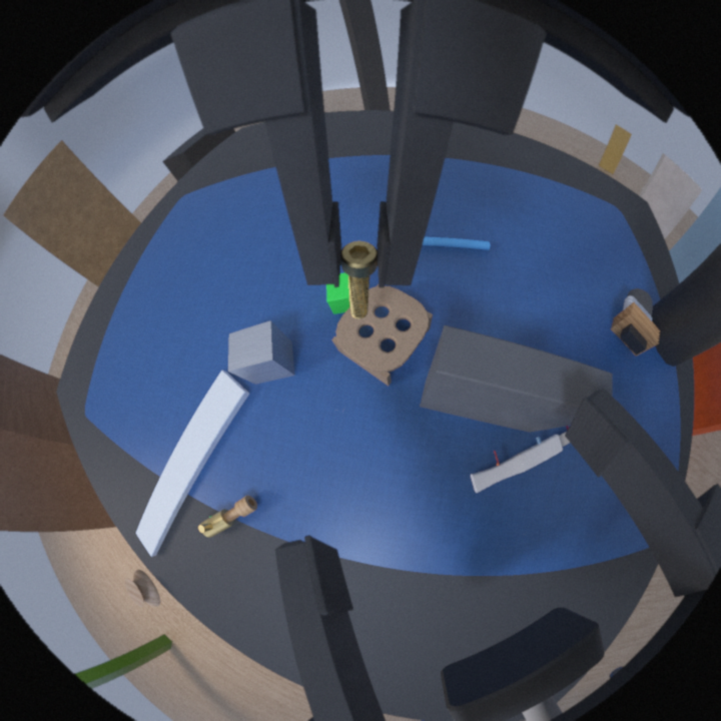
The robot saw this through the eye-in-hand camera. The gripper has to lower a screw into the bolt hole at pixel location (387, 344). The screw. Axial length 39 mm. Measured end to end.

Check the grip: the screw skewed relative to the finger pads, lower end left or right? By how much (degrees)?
0°

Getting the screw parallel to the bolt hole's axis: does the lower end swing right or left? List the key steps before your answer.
Lower end at (359, 311)
30 mm back along its center line: (359, 269)
If it were straight, that would be at (345, 271)
The difference has a component of 14.1 px right
At about 2.85 px/mm, that's 14.1 / 2.85 = 4.9 mm
Its top leans asin(4.9 / 30) = 9° that way, so its lower end points left
Answer: right

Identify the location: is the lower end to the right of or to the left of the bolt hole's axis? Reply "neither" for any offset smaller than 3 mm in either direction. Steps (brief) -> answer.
Lower end at (359, 311), bolt hole at (387, 344)
Gap along the axis ≈ 35.1 mm
Pushed straight in, it lands at (368, 341)
Its miss has a component of 17.7 px left
Scale that way ≈ 1.76 px/mm
Offset = 17.7 / 1.76 = 10.1 mm
Answer: left

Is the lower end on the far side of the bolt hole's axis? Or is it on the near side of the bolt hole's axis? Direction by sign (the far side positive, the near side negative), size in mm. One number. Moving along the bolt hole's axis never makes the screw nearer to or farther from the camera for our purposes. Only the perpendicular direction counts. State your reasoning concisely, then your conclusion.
Lower end at (359, 311), bolt hole at (387, 344)
Gap along the axis ≈ 35.1 mm
Pushed straight in, it lands at (368, 341)
Its miss has a component of 6.8 px to the far side
Scale that way ≈ 1.62 px/mm
Offset = 6.8 / 1.62 = 4.2 mm
Answer: +4.2
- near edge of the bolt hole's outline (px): (389, 351)
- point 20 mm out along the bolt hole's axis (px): (385, 328)
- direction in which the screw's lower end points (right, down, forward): [0.01, 0.32, 0.95]
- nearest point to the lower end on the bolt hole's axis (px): (383, 314)
